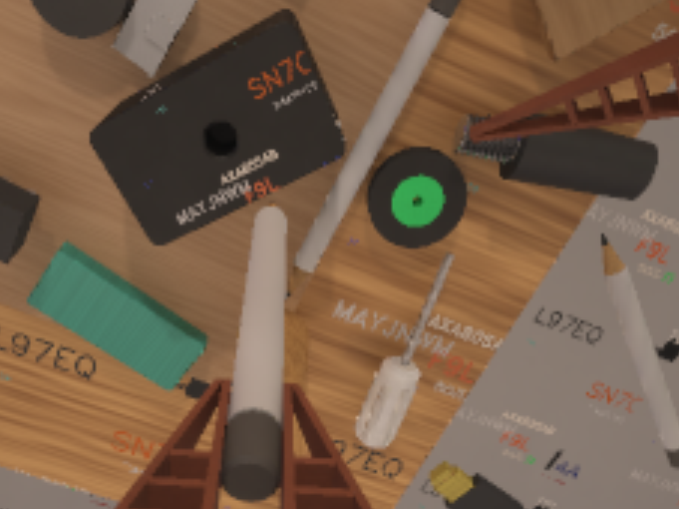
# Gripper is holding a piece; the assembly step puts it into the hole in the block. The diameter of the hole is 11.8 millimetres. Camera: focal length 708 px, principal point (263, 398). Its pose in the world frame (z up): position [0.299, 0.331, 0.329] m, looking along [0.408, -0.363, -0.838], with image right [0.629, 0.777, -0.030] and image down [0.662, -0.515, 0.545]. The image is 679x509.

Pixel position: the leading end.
(272, 203)
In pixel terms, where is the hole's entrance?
(220, 140)
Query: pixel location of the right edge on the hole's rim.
(236, 140)
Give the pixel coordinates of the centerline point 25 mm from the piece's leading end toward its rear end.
(270, 228)
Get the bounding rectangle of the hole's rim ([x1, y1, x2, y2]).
[204, 123, 236, 157]
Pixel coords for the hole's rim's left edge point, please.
(204, 140)
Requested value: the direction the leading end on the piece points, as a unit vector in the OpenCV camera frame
[0.04, -0.54, 0.84]
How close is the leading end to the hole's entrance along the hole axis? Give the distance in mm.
Hard to tell from nearly end-on: about 2 to 31 mm. A look from the side would settle it.
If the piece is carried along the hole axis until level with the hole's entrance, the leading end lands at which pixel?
(273, 181)
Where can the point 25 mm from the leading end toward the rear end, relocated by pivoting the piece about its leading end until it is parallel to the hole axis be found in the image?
(270, 228)
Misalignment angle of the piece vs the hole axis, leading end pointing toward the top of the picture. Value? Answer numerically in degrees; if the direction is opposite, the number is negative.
-0.1
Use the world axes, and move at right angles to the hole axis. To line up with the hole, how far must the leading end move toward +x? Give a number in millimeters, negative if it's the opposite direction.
-23.4
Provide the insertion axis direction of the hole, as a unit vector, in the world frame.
[0.00, 0.00, -1.00]
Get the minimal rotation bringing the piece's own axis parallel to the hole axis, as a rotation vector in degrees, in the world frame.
[0, 0, 0]
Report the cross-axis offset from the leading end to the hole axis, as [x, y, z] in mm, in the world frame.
[-23.4, -5.9, 0.0]
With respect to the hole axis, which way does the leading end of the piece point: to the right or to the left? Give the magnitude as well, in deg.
0.3° right
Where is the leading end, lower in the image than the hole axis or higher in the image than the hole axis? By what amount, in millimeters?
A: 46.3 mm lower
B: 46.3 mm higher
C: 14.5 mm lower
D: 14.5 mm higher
C
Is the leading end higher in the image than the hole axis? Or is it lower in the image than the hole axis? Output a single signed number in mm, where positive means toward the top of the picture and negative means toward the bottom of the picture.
-14.5
